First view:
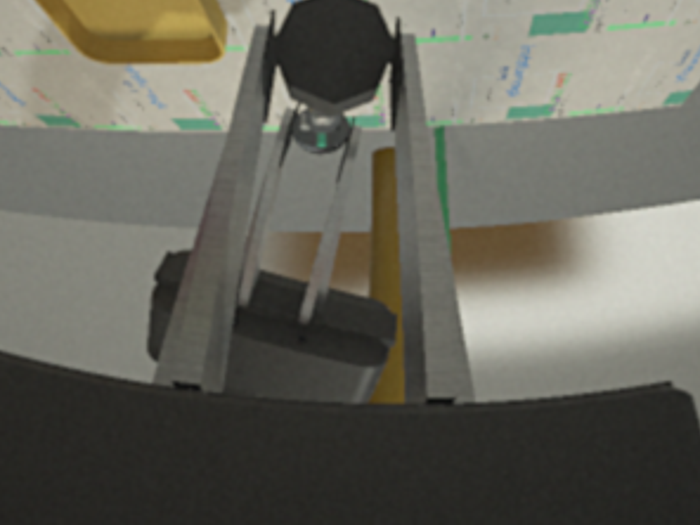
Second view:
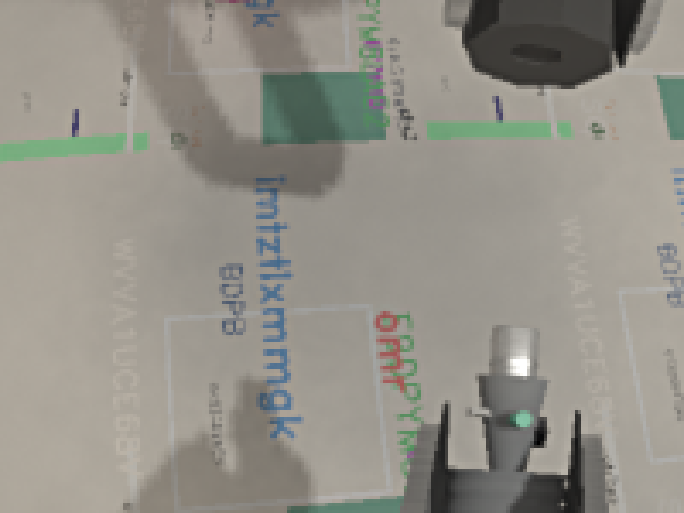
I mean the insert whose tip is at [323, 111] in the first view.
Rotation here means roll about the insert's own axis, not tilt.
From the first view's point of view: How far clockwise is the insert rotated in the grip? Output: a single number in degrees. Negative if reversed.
-14
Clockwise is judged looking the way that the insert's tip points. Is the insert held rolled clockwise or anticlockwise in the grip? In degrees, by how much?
14° clockwise
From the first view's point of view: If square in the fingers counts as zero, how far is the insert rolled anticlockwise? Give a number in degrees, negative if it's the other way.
14
